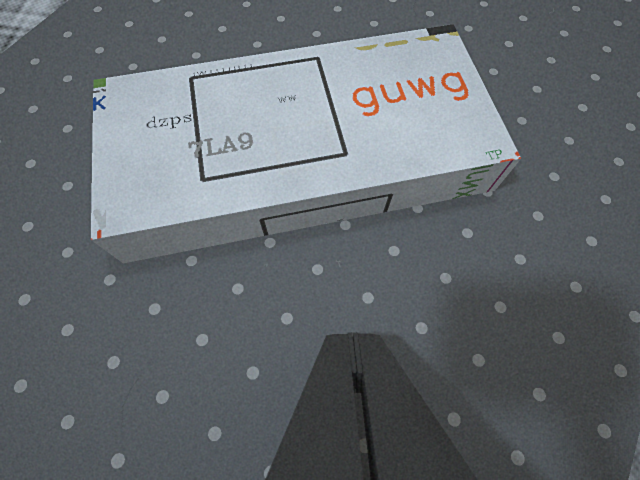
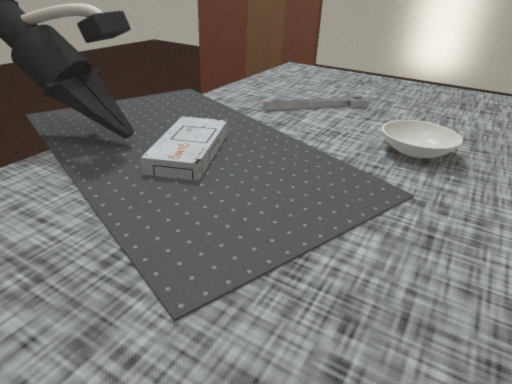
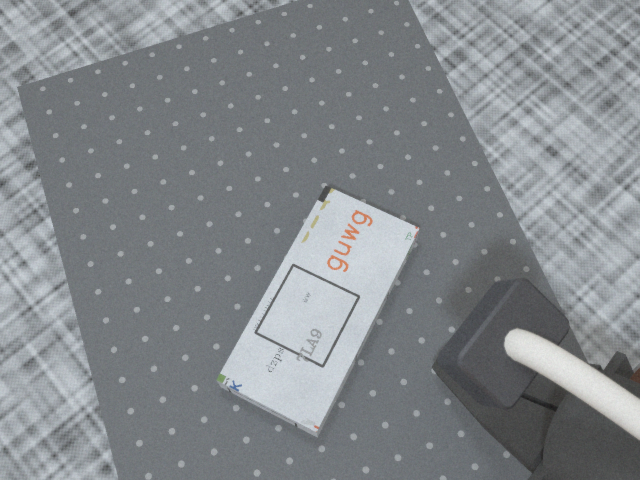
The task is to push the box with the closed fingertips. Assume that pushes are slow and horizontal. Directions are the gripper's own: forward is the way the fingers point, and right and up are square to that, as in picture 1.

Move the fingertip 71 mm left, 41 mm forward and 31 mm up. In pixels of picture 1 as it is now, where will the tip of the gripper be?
(143, 192)

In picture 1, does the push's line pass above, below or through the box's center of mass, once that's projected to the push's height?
Below it

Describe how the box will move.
It slides, and turns clockwise by about 15° (seen from above).
